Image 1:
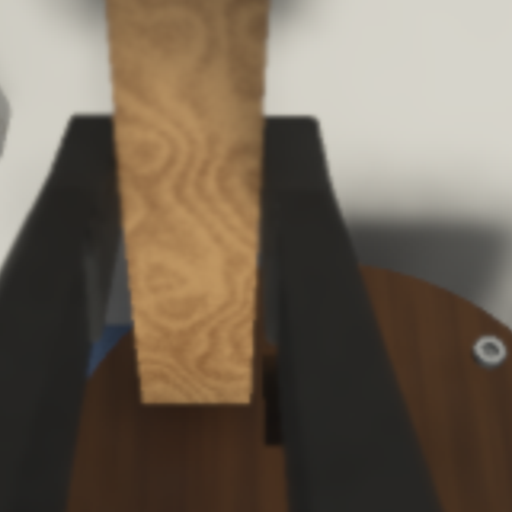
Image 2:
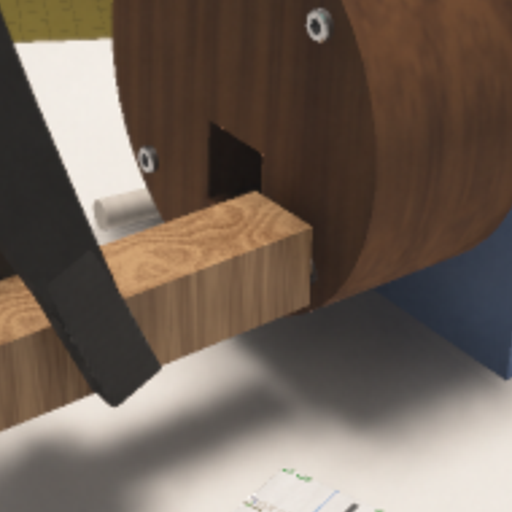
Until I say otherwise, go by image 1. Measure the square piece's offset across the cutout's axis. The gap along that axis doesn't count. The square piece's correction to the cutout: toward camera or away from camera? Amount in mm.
Toward camera, 3.9 mm.
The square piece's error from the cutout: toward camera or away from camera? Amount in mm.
Away from camera, 3.9 mm.
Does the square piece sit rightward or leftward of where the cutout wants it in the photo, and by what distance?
Leftward, 21.4 mm
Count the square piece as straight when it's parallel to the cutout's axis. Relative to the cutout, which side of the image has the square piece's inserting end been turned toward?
Right
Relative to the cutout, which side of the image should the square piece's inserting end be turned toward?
Left
